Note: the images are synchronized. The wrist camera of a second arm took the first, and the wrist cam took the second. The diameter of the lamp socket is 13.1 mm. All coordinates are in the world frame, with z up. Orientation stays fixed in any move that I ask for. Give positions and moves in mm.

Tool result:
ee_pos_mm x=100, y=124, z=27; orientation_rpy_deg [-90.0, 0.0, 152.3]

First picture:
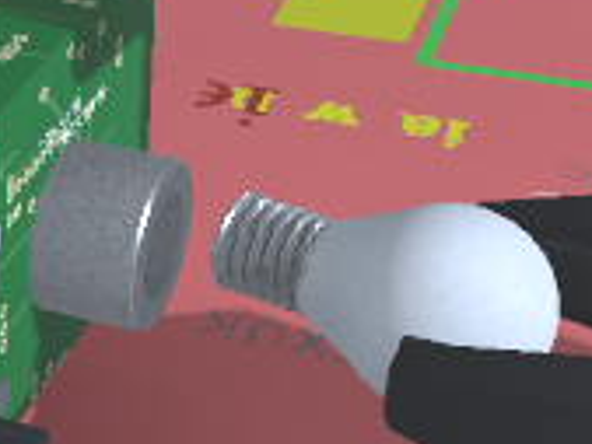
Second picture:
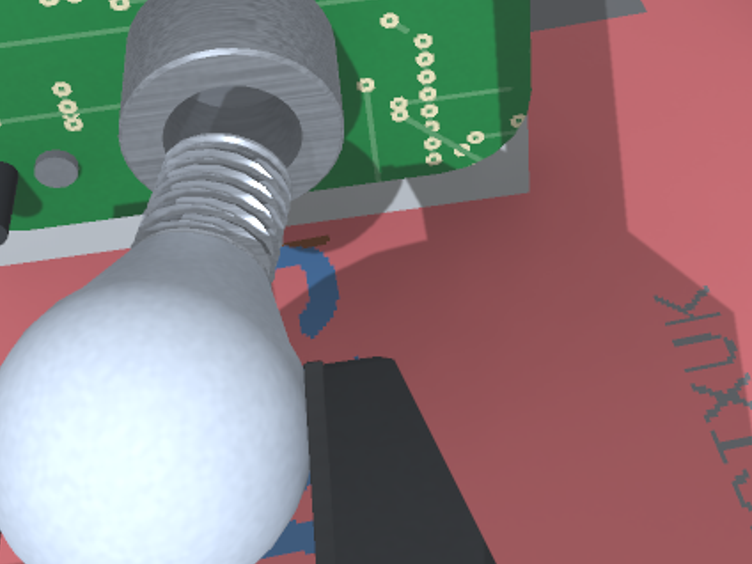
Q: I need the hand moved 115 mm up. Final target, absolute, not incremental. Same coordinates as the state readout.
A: x=100, y=124, z=142
